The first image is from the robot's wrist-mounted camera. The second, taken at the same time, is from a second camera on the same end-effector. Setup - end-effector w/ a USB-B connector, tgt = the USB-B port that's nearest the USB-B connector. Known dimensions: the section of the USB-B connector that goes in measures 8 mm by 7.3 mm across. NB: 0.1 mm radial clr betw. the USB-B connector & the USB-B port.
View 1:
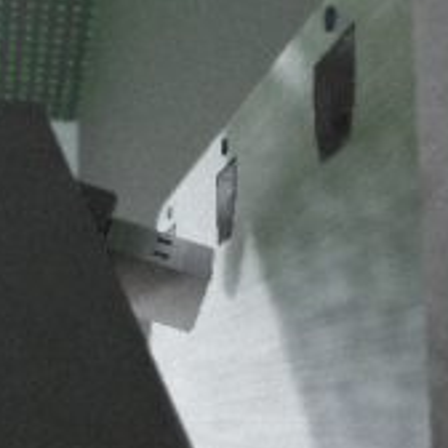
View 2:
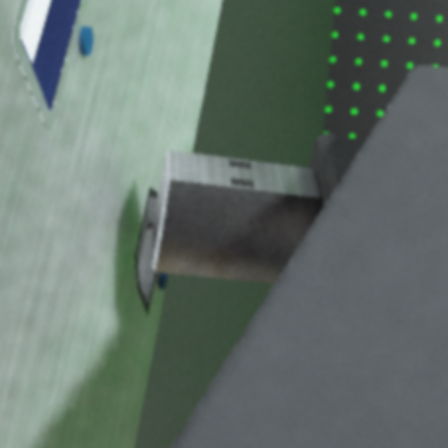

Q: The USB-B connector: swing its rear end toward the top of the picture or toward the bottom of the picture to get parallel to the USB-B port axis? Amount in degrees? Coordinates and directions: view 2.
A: up, 3 deg
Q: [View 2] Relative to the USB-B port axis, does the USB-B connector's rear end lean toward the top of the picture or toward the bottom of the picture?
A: down
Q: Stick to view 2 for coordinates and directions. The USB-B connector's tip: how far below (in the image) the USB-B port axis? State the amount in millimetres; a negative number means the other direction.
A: -3.2
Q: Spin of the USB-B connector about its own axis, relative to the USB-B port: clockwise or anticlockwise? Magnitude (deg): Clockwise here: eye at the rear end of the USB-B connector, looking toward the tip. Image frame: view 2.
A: clockwise, 36 deg
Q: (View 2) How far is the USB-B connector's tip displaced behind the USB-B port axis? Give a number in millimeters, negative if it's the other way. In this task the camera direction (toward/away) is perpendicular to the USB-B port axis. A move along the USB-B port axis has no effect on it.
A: -10.2
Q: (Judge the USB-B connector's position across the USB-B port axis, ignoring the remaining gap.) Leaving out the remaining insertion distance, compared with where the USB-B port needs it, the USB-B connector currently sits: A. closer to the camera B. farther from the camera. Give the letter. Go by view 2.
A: A
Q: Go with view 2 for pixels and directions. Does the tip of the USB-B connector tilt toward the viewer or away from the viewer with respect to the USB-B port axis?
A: toward
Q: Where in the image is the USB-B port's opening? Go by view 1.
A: [225, 202]
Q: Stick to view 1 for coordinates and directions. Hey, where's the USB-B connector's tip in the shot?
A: [204, 293]
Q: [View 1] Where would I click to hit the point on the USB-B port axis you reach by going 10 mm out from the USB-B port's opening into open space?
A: [137, 196]
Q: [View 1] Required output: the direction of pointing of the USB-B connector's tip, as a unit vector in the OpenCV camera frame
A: [0.95, 0.29, -0.06]
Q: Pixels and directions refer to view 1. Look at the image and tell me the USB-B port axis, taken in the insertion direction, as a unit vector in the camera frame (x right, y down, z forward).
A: [0.99, 0.07, 0.09]
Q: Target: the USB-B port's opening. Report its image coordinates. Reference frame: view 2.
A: [149, 245]
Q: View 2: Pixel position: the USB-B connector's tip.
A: [159, 206]
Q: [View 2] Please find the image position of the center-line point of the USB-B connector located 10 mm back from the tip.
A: [287, 220]
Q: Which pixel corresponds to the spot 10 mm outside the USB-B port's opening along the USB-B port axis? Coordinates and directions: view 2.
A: [268, 252]
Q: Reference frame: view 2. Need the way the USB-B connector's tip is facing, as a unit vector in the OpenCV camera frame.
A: [-0.93, -0.14, -0.34]
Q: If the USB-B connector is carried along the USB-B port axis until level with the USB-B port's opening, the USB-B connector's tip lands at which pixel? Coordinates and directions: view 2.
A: [125, 203]
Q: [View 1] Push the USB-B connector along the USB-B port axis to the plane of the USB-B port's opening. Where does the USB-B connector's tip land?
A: [228, 294]
